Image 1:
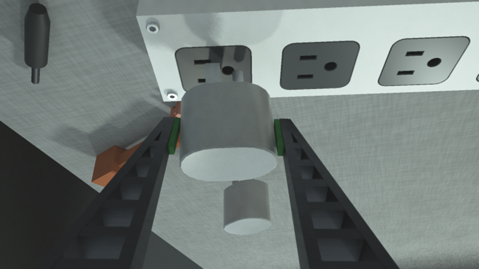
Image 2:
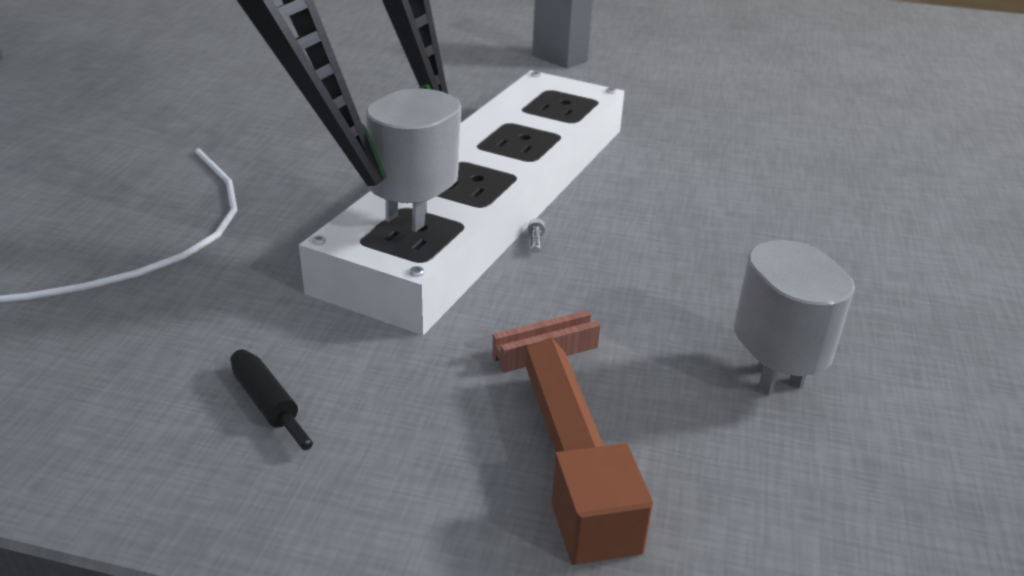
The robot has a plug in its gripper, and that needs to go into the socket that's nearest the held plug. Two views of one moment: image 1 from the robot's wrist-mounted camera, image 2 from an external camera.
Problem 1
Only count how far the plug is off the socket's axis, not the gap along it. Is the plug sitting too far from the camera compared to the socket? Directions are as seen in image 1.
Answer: No

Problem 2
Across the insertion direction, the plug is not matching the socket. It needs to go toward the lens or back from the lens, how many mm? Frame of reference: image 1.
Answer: Back from the lens, 3 mm.

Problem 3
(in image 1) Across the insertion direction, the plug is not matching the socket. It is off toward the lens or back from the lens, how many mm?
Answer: Toward the lens, 3 mm.

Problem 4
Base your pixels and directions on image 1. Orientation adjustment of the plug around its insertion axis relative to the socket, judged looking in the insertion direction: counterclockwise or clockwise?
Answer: counterclockwise

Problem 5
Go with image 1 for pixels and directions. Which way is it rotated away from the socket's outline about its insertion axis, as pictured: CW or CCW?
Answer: CW

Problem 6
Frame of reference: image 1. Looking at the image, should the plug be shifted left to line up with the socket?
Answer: Yes

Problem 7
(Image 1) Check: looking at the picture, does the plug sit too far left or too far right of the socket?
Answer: Too far right

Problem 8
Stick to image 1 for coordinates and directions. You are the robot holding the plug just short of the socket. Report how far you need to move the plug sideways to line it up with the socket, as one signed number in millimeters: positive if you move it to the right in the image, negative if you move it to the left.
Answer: -4 mm

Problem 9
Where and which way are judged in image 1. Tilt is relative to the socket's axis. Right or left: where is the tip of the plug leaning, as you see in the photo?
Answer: left

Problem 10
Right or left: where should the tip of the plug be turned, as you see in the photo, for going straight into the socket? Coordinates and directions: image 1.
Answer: right

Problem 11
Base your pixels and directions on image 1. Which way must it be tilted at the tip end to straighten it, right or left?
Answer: right
